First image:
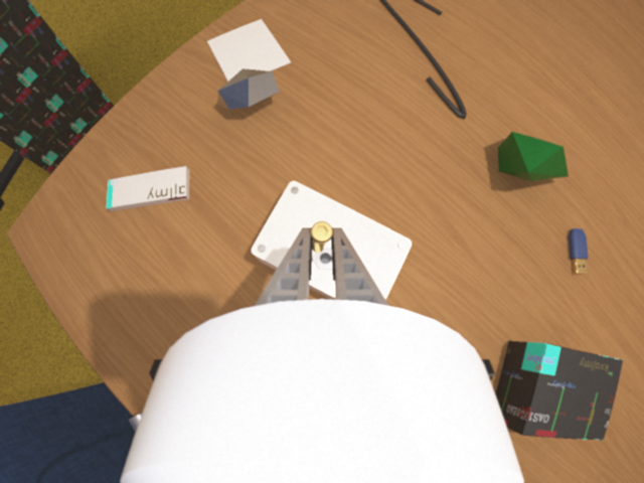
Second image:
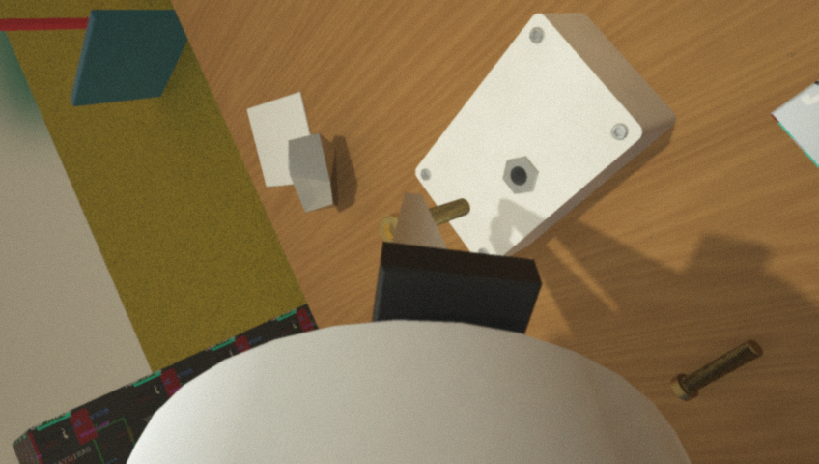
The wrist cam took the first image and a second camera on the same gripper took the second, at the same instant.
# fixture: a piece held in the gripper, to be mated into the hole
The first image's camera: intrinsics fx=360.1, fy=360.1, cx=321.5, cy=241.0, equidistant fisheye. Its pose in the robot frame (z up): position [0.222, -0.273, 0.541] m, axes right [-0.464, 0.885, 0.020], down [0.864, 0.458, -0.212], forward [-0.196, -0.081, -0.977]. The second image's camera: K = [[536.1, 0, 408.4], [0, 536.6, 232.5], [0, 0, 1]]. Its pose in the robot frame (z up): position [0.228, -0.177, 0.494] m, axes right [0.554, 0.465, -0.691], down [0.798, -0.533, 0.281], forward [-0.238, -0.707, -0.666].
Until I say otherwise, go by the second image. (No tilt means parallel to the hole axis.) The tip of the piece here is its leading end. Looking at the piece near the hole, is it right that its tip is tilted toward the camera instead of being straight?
No
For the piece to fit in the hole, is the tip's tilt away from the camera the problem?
Yes
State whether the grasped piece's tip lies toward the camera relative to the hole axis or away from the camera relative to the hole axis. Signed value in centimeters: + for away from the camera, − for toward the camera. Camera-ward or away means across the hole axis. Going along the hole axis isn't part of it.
0.4
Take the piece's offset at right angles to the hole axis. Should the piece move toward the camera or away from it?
toward
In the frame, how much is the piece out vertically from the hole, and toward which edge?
3 mm, toward the bottom edge
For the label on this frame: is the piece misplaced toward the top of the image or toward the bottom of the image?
Bottom
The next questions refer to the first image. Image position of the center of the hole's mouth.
(325, 258)
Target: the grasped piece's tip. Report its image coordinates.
(317, 247)
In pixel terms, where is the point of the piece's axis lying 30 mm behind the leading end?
(321, 233)
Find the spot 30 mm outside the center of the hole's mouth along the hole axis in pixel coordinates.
(327, 248)
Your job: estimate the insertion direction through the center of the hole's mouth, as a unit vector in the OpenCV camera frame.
[-0.02, 0.21, 0.98]
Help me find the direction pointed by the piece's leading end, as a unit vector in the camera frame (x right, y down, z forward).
[-0.06, 0.21, 0.97]
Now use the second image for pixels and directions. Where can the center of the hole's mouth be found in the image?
(518, 175)
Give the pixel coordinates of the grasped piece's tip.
(463, 206)
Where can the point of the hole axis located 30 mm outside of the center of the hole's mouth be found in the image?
(466, 195)
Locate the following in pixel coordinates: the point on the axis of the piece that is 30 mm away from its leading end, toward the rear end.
(399, 228)
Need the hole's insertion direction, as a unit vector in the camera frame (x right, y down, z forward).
[0.69, -0.28, 0.67]
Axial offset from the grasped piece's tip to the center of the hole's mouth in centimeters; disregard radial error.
2.9 cm
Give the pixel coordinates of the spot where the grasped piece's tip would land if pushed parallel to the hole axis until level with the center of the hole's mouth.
(513, 186)
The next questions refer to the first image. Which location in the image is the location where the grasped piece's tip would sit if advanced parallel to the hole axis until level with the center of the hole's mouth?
(317, 257)
